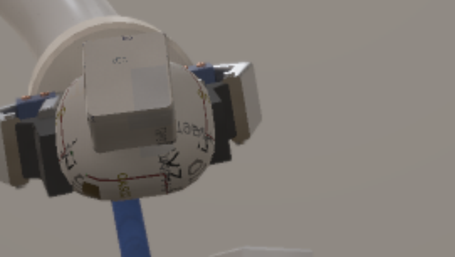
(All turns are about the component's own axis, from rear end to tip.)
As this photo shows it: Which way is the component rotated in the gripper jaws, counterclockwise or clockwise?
Clockwise
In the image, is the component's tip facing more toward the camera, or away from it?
Toward
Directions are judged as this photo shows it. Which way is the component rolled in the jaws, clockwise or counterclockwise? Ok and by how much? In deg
5.2° clockwise
